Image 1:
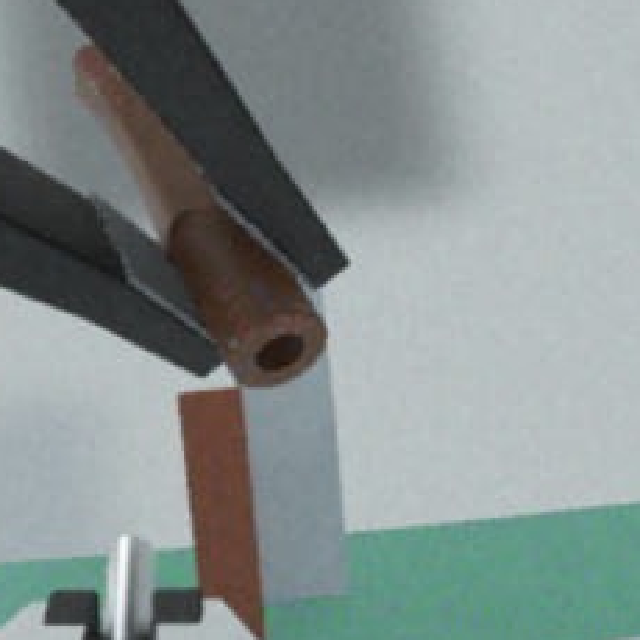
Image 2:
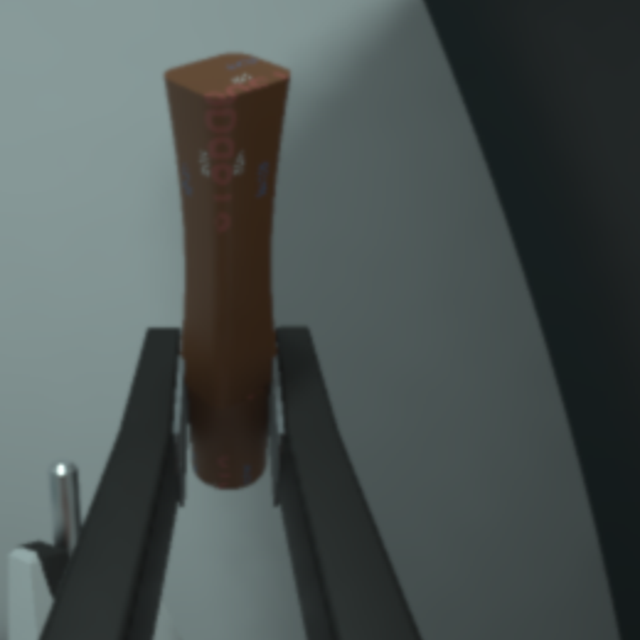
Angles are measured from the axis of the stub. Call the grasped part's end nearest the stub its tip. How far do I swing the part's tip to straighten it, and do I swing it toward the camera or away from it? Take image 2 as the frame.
30°, toward the camera
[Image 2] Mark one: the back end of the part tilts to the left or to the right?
left
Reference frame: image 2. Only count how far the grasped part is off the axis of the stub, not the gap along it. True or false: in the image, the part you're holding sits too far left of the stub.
False
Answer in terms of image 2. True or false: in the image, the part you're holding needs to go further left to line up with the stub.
True
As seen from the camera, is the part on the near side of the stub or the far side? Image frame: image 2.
near
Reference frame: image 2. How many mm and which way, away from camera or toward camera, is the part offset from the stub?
11.6 mm toward the camera.
